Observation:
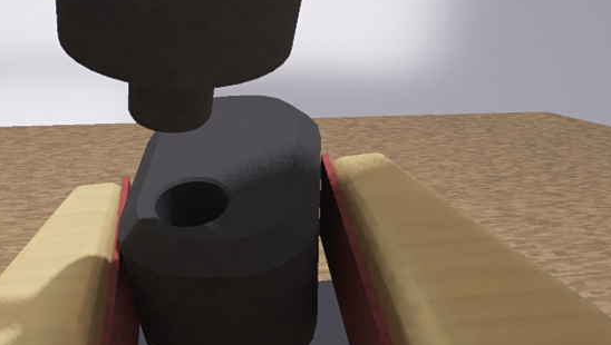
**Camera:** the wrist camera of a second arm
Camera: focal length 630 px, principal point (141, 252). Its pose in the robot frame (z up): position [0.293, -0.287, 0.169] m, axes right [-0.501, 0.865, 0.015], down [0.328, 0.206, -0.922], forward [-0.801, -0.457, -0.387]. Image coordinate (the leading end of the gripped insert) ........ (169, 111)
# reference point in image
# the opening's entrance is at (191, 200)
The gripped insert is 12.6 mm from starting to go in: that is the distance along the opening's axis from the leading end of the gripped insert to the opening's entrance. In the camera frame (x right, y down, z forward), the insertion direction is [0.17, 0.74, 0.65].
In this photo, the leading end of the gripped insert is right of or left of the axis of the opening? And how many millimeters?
left, 0.6 mm

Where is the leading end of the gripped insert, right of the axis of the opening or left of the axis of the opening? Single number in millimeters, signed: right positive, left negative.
-0.6

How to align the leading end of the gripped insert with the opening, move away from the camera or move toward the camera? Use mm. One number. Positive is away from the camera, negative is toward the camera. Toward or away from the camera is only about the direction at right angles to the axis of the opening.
5.8

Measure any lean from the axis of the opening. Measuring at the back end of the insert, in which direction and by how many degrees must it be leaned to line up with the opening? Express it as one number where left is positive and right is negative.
+11.4°

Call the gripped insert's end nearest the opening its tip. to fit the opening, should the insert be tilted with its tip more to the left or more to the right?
right

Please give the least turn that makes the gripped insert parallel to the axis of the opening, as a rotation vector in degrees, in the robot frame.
[10, 5, -4]

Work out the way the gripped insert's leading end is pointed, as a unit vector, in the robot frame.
[-0.28, -0.18, -0.94]

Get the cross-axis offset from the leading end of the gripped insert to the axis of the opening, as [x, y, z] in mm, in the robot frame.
[-4.9, -2.4, 1.9]

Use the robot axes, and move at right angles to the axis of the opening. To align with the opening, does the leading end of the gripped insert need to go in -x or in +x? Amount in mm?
-x, 4.9 mm

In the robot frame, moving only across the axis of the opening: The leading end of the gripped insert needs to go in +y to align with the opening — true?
no
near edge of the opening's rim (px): (194, 223)
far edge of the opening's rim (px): (187, 179)
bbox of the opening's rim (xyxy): [154, 178, 228, 224]
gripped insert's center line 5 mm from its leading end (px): (174, 45)
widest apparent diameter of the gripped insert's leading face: 84 px
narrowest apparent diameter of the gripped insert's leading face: 42 px
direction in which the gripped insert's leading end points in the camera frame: [-0.03, 0.74, 0.68]
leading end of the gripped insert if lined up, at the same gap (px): (172, 74)
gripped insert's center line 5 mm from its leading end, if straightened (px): (159, 45)
